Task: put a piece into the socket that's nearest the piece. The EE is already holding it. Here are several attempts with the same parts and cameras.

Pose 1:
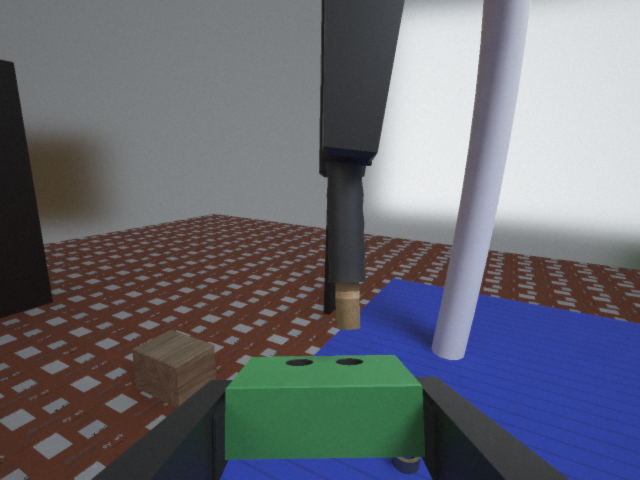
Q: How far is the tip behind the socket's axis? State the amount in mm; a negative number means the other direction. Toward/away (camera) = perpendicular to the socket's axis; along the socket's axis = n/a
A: 0
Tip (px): [348, 328]
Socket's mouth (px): [349, 361]
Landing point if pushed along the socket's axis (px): [349, 361]

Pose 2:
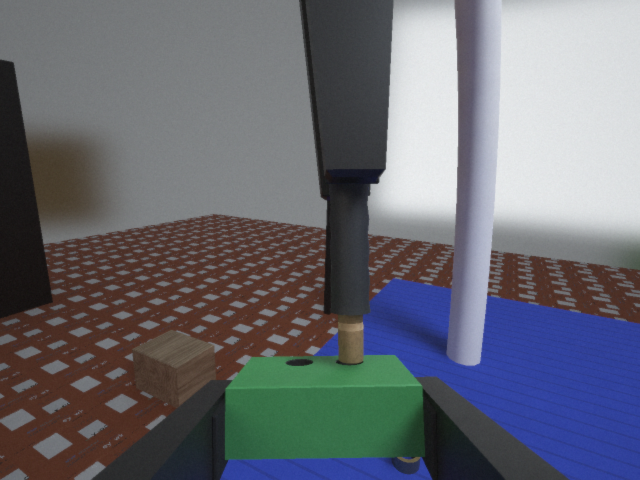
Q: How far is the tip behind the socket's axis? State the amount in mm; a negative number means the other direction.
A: -4
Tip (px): [350, 359]
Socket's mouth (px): [349, 361]
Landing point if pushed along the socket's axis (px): [351, 364]
